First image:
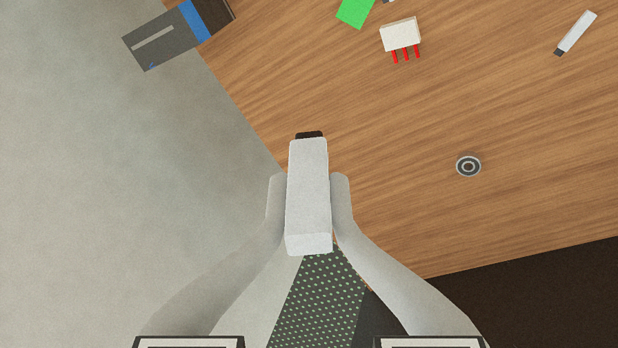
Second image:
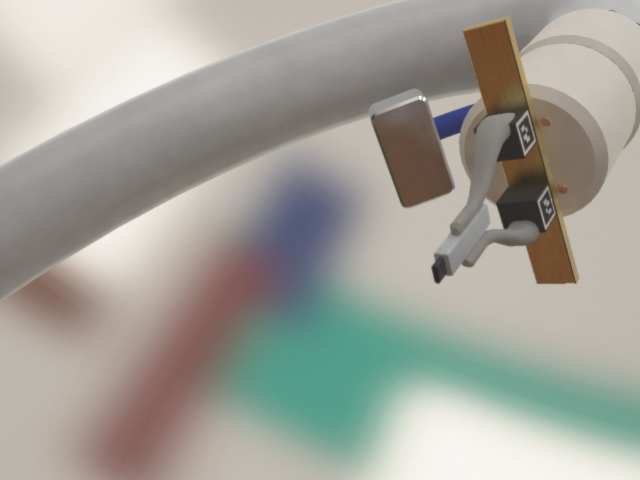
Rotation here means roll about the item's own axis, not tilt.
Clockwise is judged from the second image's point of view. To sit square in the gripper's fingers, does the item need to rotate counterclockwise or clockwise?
counterclockwise
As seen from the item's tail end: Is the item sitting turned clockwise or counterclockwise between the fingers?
counterclockwise
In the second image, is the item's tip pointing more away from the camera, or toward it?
toward
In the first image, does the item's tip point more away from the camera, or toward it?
away
